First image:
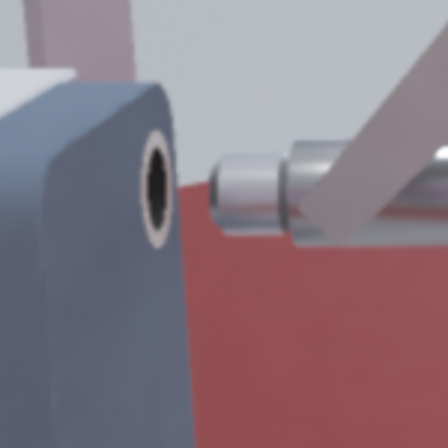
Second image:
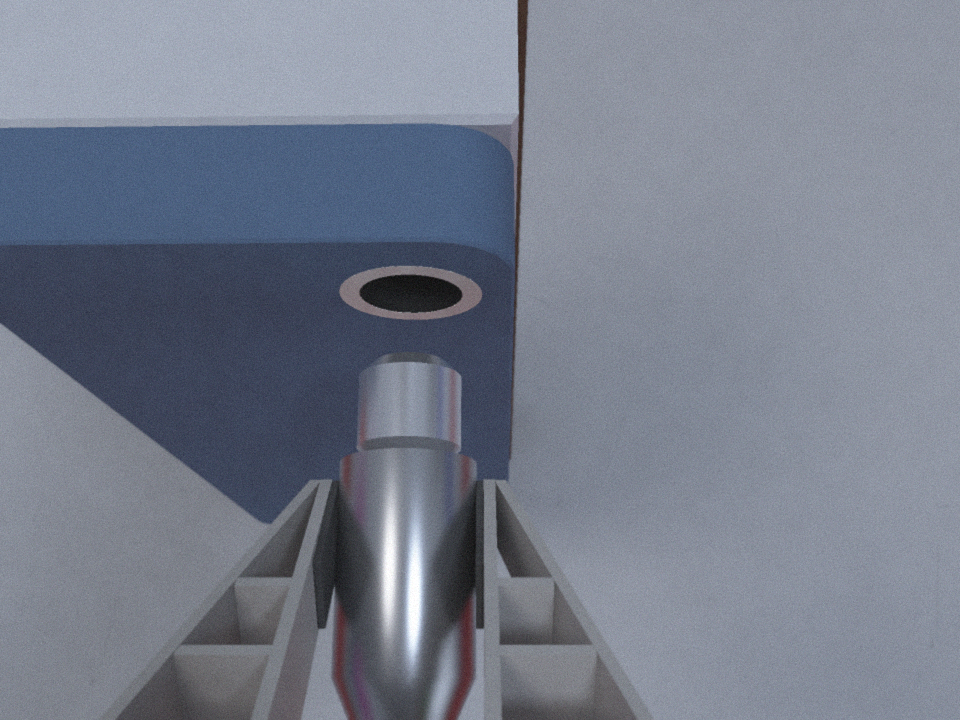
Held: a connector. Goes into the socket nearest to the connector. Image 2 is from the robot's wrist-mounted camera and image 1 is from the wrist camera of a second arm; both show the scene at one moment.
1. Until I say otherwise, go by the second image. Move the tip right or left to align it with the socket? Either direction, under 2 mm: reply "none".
none
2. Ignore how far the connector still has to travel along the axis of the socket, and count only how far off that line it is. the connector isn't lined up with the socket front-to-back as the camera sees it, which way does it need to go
forward, toward the camera
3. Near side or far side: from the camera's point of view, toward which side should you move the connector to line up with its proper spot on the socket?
Near side
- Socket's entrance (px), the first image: (157, 189)
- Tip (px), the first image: (215, 194)
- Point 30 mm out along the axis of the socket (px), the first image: (333, 187)
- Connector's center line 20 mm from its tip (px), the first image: (332, 193)
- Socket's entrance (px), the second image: (411, 294)
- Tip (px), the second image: (410, 363)
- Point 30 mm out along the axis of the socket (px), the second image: (406, 509)
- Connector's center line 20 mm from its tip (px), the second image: (407, 509)
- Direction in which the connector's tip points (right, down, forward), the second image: [0.00, -0.95, 0.31]
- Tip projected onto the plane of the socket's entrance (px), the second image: (412, 296)
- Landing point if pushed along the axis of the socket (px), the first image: (157, 194)
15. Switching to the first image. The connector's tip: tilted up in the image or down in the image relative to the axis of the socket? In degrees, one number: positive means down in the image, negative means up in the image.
0
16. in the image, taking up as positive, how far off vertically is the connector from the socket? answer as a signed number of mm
-0.9 mm
